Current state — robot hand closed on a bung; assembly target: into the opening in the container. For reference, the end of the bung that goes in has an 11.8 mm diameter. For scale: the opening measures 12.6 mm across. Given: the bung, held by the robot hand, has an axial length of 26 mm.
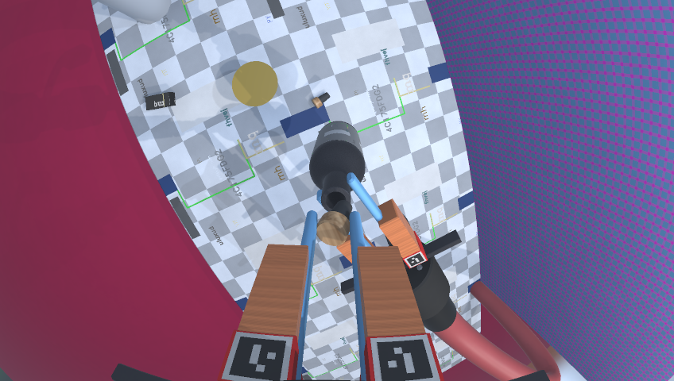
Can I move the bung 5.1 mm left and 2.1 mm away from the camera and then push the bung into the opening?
Not yet. Swing the bung's back end 16.0 degrees right and 4.3 degrees toward the camera, pivoting on its tip. Then make that move, and slide it straight in.
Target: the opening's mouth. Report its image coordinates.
(335, 200)
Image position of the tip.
(344, 207)
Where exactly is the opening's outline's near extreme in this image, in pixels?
(335, 191)
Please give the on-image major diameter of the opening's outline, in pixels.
21
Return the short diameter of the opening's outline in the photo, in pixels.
18
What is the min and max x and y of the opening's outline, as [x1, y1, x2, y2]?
[325, 191, 346, 209]
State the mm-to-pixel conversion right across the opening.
1.6
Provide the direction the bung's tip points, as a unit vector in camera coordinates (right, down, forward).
[0.29, -0.48, 0.83]
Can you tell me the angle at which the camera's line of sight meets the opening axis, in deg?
28.0
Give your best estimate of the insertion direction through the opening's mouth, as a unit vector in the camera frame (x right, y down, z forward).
[0.02, -0.44, 0.90]
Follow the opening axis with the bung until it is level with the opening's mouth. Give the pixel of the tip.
(344, 197)
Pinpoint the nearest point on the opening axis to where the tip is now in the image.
(335, 210)
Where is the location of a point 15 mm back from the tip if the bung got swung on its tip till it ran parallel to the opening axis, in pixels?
(344, 221)
